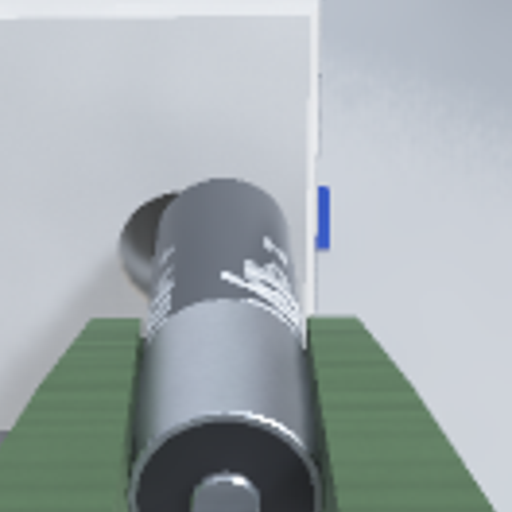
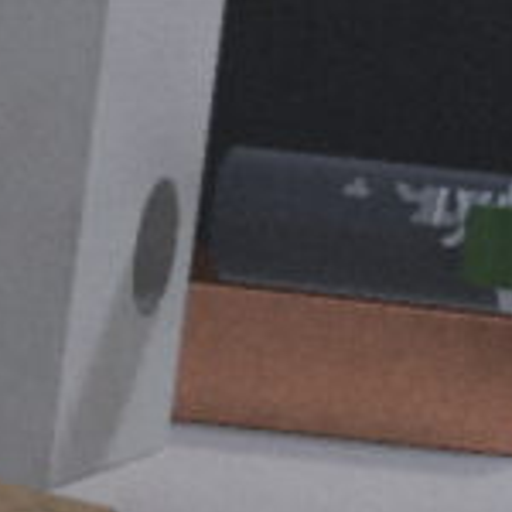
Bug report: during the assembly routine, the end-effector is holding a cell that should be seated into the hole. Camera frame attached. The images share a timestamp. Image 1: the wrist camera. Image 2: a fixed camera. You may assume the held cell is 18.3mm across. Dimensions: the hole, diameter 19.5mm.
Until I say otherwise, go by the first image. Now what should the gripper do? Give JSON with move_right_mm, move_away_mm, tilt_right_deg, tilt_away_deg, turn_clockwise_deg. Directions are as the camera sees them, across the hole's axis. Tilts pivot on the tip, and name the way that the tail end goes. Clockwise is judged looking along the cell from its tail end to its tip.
{"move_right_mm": -5.3, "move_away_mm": 5.9, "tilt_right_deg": 0, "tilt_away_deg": 3, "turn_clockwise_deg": 0}
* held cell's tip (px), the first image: (223, 240)
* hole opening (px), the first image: (184, 254)
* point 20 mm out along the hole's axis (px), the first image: (180, 318)
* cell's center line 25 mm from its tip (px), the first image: (223, 317)
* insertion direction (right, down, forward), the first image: [0.02, -0.43, 0.90]
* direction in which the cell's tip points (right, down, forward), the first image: [0.02, -0.39, 0.92]
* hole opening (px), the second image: (156, 247)
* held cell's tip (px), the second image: (227, 212)
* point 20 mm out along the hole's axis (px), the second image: (296, 270)
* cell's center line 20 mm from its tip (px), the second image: (368, 228)
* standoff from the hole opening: 7.9 mm
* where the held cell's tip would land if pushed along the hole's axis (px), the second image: (173, 204)
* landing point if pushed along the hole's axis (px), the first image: (223, 217)
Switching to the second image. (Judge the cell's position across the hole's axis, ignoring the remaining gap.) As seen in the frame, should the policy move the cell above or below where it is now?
Below
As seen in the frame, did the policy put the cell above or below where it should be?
Above
